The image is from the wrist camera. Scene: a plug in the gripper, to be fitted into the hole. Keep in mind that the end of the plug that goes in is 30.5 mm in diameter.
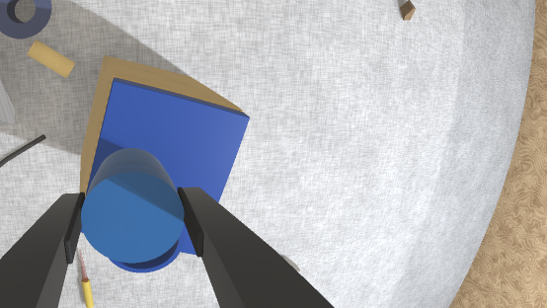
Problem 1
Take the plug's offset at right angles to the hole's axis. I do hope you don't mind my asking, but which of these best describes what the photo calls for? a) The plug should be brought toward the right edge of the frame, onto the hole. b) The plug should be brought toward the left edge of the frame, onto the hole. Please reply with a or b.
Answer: a
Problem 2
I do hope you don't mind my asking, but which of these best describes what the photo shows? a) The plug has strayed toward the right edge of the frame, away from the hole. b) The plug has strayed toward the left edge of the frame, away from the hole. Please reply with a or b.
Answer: b
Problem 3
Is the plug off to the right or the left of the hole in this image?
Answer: The left
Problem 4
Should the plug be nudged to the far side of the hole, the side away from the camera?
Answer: Yes
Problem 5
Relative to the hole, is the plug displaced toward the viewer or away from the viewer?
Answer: Toward the viewer
